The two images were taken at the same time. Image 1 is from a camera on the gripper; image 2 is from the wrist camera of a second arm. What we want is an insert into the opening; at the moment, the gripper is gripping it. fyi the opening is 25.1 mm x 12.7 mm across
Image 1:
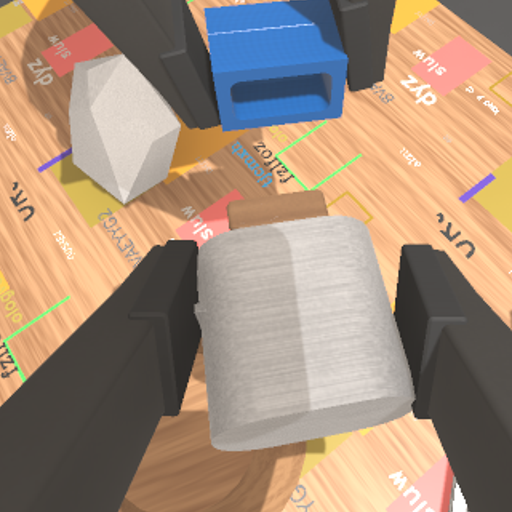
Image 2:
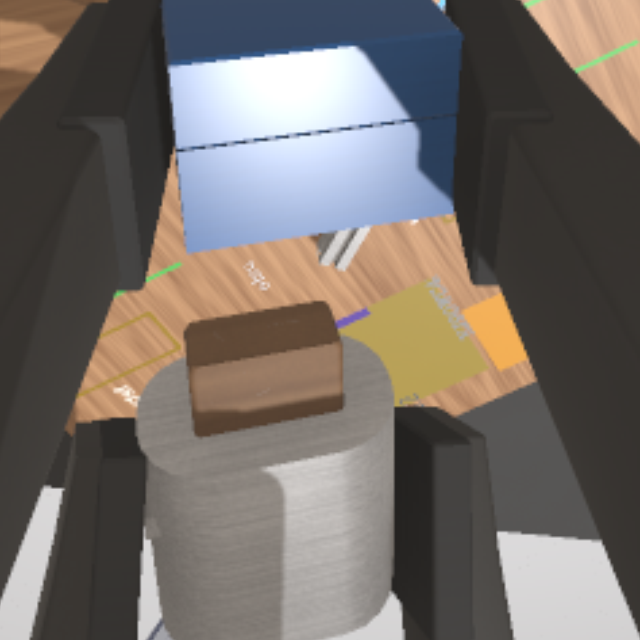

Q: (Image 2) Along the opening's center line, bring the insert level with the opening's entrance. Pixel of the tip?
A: (252, 165)

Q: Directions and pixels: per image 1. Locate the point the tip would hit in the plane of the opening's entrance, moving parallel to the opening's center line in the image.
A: (259, 117)

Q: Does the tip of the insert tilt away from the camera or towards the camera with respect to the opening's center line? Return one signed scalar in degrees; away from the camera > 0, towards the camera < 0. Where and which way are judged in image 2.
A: 1

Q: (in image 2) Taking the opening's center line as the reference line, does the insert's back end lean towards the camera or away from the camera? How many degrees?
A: Towards, 1°

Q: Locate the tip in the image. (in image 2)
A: (261, 332)

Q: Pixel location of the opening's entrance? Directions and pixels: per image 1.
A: (282, 97)

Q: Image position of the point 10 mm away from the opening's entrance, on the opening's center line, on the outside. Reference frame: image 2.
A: (309, 250)

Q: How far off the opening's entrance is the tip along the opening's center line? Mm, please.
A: 28 mm

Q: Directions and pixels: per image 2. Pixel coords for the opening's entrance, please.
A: (307, 185)

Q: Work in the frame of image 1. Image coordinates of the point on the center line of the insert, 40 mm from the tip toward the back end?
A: (306, 373)

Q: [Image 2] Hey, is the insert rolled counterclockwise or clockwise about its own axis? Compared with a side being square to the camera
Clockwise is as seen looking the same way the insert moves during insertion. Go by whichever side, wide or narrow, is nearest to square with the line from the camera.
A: Clockwise

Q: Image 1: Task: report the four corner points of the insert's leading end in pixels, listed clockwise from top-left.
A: (228, 201), (320, 188), (318, 211), (232, 224)

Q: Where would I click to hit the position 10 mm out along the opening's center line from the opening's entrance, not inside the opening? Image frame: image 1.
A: (288, 127)

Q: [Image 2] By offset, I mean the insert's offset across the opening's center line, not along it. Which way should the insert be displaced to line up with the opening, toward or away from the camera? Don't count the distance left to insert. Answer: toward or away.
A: toward

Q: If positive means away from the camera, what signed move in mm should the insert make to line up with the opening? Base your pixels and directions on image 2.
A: -5 mm

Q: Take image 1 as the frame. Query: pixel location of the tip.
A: (275, 206)
